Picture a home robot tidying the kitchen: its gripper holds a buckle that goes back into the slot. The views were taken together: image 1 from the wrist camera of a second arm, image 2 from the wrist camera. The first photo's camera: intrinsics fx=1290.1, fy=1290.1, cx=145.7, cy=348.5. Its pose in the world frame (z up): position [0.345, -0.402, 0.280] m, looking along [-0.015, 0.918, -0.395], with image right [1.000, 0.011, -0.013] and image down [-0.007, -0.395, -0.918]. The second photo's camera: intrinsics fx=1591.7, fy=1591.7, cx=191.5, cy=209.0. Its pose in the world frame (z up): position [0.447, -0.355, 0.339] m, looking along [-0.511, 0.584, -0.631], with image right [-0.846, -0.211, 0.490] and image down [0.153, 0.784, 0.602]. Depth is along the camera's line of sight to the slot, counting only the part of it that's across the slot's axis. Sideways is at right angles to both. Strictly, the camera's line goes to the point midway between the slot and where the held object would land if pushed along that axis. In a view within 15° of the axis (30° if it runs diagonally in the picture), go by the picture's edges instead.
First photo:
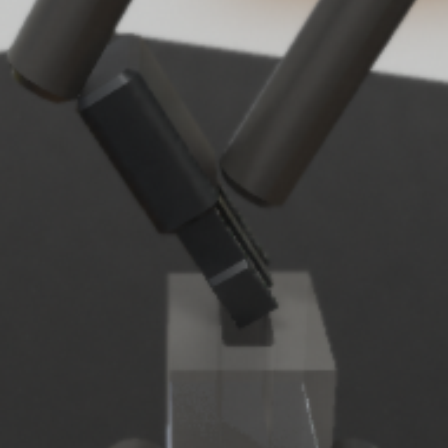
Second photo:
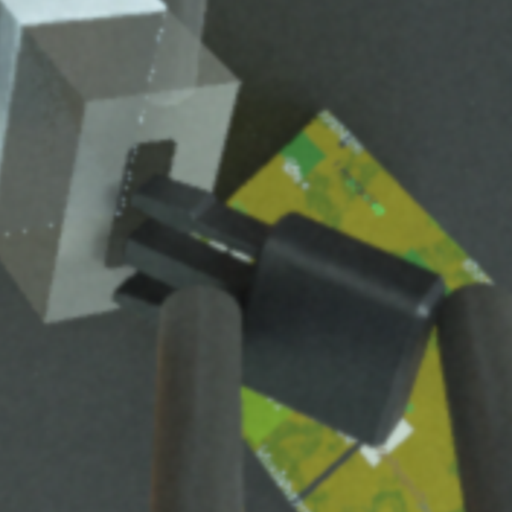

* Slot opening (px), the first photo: [245, 317]
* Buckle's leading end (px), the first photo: [254, 293]
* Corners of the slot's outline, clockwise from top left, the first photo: [217, 290], [265, 290], [276, 346], [223, 346]
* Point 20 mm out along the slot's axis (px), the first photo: [249, 172]
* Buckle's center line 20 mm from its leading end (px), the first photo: [176, 172]
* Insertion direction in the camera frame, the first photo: [0.01, 0.91, 0.42]
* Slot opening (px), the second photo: [139, 205]
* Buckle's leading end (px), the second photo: [133, 238]
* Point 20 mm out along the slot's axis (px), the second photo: [224, 309]
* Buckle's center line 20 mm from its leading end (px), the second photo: [283, 306]
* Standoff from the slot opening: 2 mm
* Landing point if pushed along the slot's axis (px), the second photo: [125, 227]
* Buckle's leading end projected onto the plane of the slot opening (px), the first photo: [254, 308]
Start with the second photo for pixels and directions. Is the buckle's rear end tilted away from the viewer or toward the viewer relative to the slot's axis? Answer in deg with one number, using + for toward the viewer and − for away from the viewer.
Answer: -20
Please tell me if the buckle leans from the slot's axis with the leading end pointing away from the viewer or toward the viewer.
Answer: Toward
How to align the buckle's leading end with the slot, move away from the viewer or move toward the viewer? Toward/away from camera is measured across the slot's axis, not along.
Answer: Toward
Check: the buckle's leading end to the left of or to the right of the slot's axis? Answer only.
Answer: Left
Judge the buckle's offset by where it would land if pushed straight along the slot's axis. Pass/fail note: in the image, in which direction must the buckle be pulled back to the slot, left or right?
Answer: Right
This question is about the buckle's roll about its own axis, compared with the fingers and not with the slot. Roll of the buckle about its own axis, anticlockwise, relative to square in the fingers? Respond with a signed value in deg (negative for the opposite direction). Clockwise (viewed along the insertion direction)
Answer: -25
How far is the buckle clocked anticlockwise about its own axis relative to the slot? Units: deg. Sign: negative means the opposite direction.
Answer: 0
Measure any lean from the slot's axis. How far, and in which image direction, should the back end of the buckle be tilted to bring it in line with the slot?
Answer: 25° to the left
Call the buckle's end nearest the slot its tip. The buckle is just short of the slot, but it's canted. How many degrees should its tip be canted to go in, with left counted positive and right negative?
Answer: -25°
